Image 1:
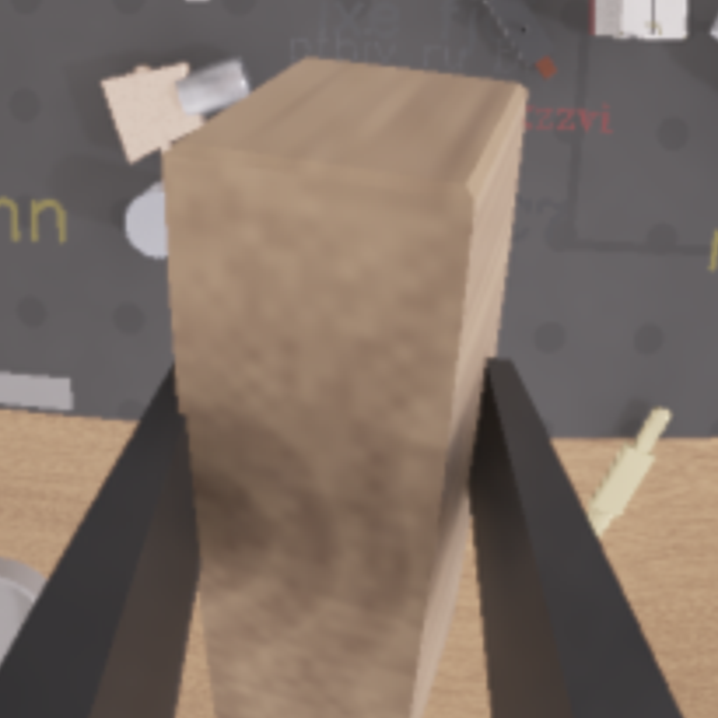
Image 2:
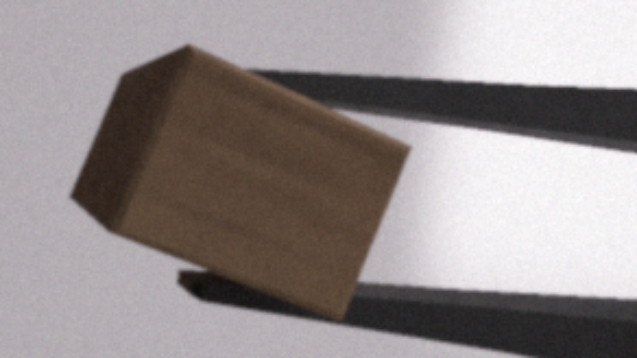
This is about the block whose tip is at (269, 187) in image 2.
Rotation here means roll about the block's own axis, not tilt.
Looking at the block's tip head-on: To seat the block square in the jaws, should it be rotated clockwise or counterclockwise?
counterclockwise

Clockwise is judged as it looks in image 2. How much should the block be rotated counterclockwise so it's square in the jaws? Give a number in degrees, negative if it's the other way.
+16
